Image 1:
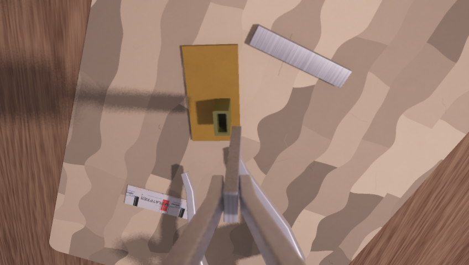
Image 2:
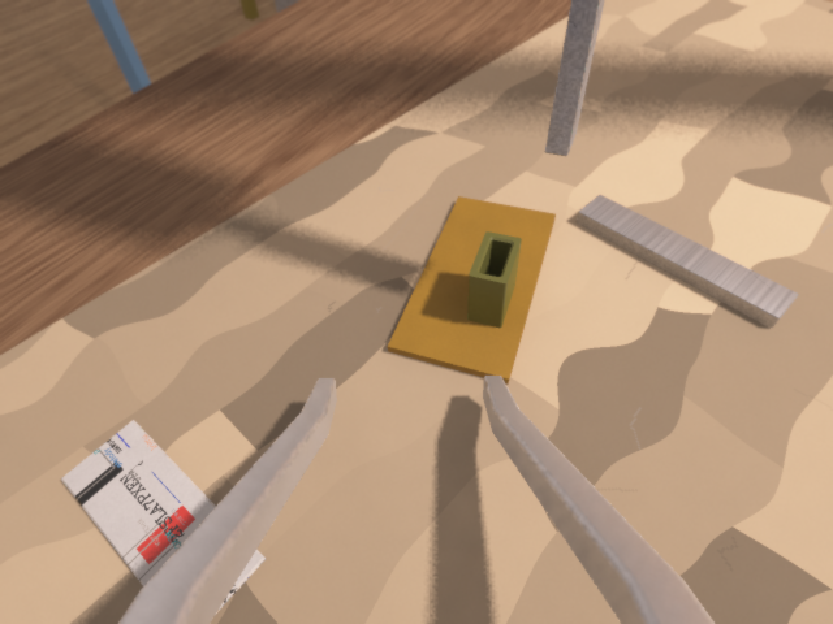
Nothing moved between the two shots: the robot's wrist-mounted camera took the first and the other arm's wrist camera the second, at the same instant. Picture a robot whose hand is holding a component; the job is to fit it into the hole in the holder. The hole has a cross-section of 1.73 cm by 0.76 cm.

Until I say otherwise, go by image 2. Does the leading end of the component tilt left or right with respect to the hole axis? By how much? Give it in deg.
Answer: 1 deg left
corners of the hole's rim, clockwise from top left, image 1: (216, 114), (225, 114), (226, 132), (217, 132)
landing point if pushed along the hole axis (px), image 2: (542, 242)
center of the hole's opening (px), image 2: (496, 256)
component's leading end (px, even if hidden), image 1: (236, 136)
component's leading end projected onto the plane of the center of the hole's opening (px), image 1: (238, 111)
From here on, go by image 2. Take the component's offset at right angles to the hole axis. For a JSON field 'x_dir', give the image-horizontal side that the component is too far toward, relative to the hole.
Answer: right
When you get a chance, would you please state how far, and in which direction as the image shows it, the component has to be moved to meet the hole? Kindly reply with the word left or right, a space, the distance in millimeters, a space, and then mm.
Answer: left 15.2 mm
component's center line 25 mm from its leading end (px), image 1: (235, 151)
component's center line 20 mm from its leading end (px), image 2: (574, 73)
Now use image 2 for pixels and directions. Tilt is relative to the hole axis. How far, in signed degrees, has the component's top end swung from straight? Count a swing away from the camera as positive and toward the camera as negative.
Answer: +9°
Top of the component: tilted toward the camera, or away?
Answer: Away
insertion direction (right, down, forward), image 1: [0.04, -0.49, 0.87]
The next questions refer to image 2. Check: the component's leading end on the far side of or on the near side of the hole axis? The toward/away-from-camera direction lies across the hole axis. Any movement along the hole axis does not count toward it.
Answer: far side
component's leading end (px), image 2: (560, 143)
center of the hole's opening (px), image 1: (221, 123)
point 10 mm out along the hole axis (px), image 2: (498, 235)
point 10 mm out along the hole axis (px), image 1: (220, 129)
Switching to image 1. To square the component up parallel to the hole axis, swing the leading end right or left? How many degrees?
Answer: 1 deg left
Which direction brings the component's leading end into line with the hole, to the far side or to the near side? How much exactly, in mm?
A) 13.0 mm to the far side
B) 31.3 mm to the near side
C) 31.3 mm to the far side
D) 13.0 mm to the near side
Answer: A
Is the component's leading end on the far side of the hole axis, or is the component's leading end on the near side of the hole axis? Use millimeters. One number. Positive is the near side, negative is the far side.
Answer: 13.0
